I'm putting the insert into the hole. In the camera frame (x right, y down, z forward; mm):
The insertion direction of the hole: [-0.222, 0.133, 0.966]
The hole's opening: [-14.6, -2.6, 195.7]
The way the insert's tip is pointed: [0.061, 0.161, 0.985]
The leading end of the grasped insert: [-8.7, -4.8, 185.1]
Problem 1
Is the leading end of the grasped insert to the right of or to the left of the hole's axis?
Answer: Right
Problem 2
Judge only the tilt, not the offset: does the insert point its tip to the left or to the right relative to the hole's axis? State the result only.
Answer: Right
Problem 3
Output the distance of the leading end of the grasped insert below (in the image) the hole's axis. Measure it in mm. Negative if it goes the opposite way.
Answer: -0.8
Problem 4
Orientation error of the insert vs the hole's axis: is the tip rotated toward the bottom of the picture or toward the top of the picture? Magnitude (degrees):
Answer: Down, 1 degree
